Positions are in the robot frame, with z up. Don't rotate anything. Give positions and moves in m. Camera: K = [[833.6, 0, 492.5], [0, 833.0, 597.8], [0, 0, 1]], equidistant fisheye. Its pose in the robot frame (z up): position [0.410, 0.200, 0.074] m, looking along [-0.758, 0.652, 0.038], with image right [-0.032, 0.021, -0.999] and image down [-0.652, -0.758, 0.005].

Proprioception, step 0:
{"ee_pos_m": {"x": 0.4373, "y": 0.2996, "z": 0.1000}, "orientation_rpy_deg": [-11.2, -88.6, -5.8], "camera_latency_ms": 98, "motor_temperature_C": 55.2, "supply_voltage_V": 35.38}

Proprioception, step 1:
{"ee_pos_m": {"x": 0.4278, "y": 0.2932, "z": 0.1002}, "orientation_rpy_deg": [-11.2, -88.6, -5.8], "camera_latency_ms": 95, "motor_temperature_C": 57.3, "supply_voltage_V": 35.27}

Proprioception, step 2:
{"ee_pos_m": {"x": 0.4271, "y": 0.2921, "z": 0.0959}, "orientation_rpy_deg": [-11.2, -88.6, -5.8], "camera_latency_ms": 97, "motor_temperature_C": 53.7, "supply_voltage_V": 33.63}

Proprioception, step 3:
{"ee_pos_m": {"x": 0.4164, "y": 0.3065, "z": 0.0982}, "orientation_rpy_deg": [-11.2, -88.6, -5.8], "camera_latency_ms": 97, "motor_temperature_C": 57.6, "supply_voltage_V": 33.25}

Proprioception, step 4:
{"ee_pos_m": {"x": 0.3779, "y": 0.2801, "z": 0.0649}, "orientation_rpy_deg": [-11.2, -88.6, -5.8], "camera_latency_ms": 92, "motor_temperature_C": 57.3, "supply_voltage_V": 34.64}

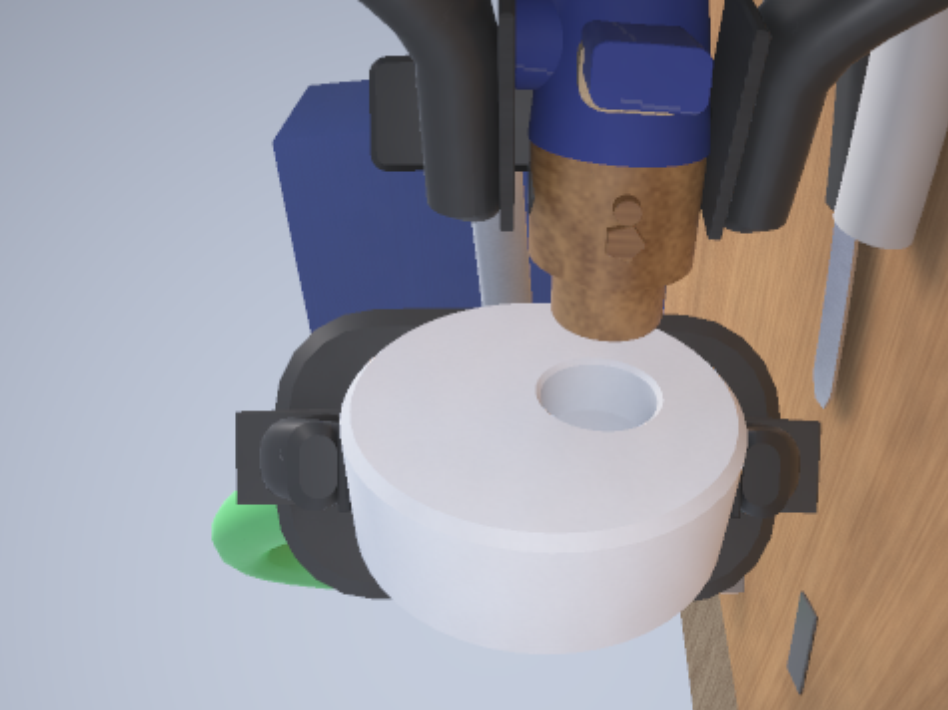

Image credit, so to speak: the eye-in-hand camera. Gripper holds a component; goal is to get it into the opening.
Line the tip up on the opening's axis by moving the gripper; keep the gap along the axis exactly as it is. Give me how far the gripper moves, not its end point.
{"x": 0.0000, "y": 0.0001, "z": -0.0001}

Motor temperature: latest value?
57.3 C
